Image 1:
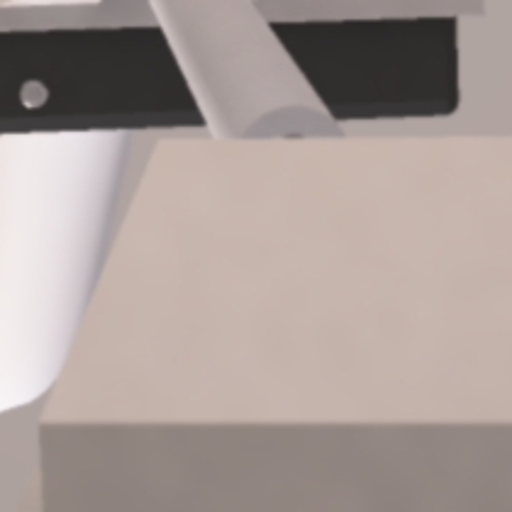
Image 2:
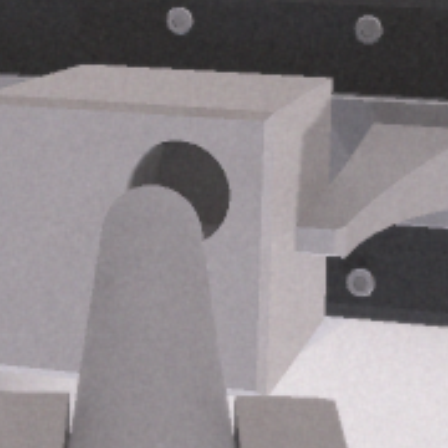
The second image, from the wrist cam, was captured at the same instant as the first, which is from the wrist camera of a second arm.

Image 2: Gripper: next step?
Swing the held tube's rear end 13° left, pivoting on its leading end. Move the held tube 3.3 mm left. Then guide it straight in.
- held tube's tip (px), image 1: [292, 163]
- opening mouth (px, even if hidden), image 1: [314, 267]
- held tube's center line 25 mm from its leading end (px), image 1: [251, 92]
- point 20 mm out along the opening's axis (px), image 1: [324, 187]
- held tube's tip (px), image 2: [151, 235]
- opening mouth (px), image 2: [177, 193]
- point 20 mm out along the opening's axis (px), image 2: [140, 217]
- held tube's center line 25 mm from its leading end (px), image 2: [151, 278]
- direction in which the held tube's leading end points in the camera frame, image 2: [0.07, 0.00, 1.00]
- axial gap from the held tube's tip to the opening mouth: 28.3 mm
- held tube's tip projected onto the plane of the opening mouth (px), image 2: [203, 199]
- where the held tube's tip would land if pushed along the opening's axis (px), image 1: [272, 273]
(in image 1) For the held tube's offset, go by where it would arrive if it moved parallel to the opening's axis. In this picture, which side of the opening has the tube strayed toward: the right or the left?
It has strayed toward the left.
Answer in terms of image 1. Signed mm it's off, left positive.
3.2 mm
